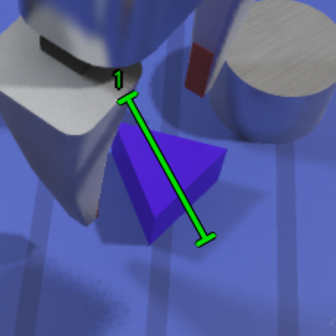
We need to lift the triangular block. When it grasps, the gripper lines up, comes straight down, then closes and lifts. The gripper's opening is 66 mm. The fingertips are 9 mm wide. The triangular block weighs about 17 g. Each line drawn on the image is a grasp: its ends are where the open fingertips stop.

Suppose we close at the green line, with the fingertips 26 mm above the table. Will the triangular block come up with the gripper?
No
